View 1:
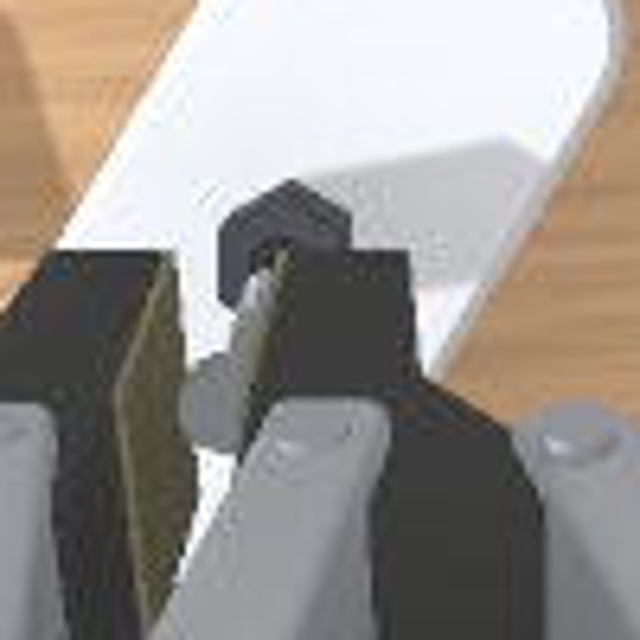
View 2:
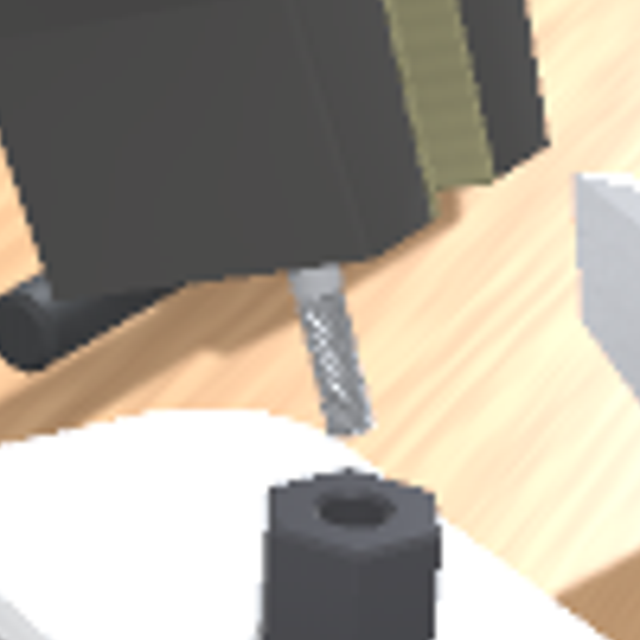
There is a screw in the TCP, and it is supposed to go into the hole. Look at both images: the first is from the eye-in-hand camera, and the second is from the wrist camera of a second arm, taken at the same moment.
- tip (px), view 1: [265, 288]
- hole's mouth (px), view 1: [281, 267]
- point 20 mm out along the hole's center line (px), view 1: [256, 316]
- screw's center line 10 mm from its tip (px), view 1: [245, 360]
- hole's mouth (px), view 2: [354, 508]
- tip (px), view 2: [351, 432]
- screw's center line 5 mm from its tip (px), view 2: [332, 349]
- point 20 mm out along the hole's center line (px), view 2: [378, 186]
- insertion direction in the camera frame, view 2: [-0.04, 0.88, 0.48]
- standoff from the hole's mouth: 4.3 mm
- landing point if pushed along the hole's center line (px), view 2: [346, 498]
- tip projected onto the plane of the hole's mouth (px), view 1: [270, 278]
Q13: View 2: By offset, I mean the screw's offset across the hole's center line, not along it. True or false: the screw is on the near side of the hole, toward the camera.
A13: False
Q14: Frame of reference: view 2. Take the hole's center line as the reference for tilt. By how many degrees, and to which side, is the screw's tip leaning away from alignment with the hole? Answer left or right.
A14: 17 degrees, right
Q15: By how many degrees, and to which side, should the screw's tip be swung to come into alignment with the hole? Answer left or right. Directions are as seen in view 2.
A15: 17 degrees, left
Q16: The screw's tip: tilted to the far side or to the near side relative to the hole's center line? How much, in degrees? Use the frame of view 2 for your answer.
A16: 12° to the near side
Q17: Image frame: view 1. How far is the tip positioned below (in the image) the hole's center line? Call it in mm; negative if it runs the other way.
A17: 0.9
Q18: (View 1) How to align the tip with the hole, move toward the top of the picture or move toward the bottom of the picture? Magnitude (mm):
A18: 0.9 mm up
